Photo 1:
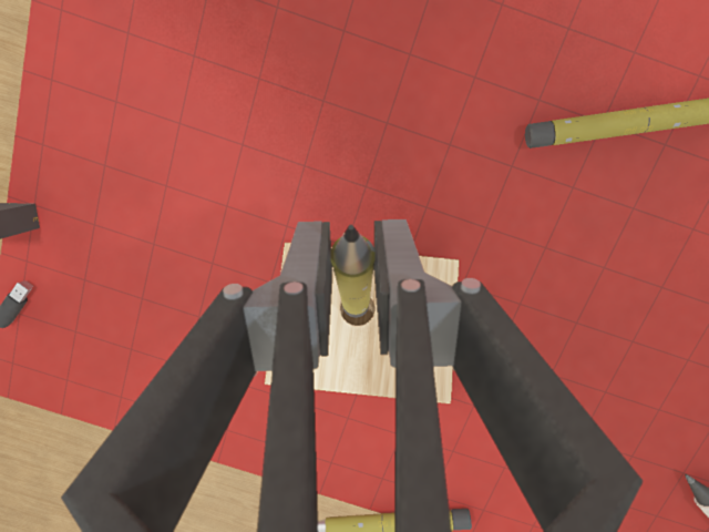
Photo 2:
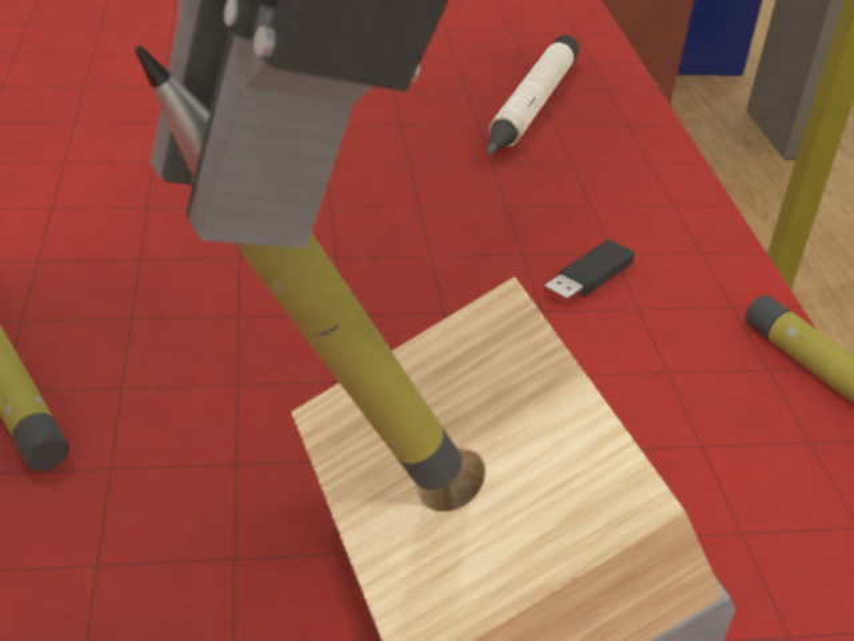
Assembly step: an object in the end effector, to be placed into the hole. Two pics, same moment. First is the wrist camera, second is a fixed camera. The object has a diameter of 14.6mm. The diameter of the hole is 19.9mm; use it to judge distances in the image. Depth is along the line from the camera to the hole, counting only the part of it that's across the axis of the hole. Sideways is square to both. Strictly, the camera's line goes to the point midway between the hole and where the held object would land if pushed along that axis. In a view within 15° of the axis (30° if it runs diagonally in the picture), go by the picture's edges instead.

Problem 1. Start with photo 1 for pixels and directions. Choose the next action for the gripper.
It's lined up and straight, so guide it straight in.

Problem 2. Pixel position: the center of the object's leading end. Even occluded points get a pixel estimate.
x=355, y=304

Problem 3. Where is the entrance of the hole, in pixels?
x=357, y=308

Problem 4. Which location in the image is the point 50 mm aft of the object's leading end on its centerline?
x=354, y=288

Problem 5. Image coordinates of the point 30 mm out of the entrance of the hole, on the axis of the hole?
x=357, y=300

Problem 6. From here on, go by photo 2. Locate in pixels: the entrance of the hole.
x=450, y=478

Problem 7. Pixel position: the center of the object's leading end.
x=438, y=468

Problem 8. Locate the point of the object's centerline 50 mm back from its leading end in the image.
x=357, y=355

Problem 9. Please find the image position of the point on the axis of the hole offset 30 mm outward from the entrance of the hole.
x=406, y=416

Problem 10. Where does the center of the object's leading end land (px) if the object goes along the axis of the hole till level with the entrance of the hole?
x=448, y=483

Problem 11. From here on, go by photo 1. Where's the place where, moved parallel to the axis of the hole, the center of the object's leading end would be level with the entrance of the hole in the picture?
x=356, y=306

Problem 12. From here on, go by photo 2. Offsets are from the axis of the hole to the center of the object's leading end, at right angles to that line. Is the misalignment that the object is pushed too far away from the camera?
No

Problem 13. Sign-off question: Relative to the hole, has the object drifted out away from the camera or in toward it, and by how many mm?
In toward the camera, 0.9 mm
